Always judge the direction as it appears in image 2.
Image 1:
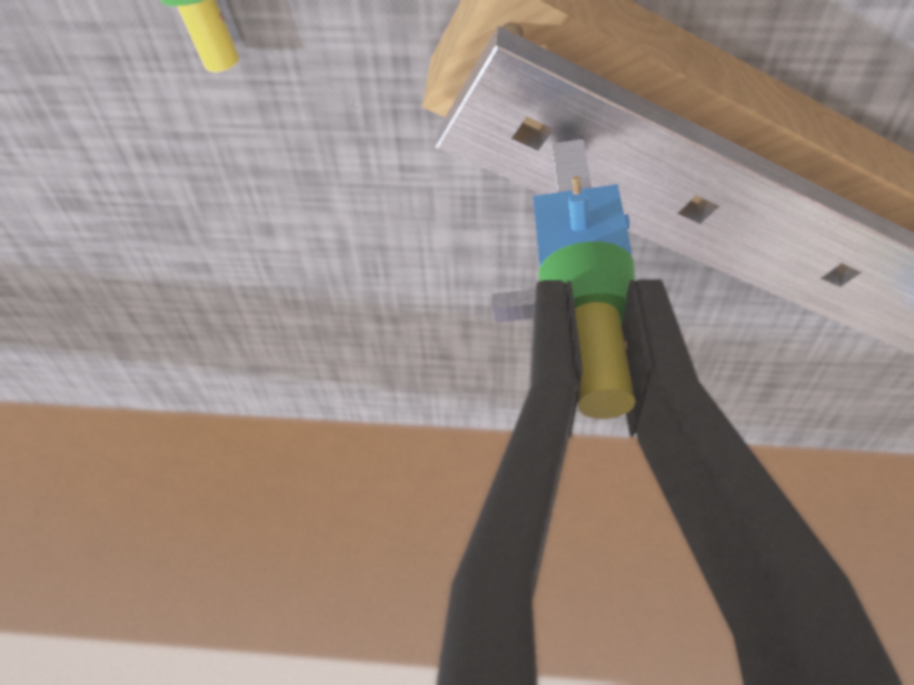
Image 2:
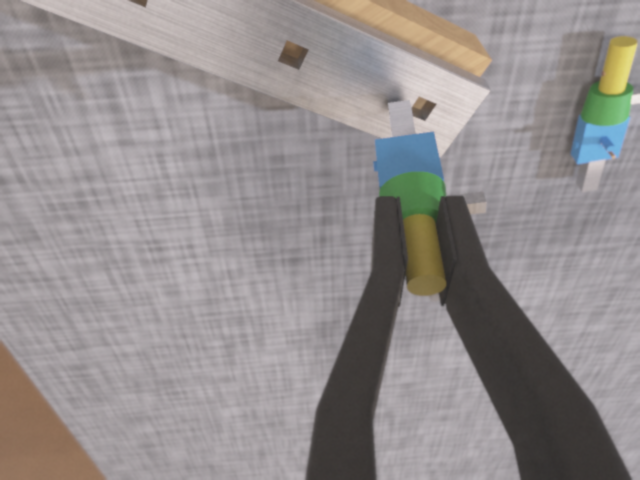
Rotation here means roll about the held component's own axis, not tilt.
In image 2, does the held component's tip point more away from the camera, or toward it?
away
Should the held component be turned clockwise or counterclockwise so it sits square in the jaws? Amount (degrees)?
clockwise, 9.0°
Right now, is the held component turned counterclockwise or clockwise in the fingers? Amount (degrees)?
counterclockwise, 9.0°
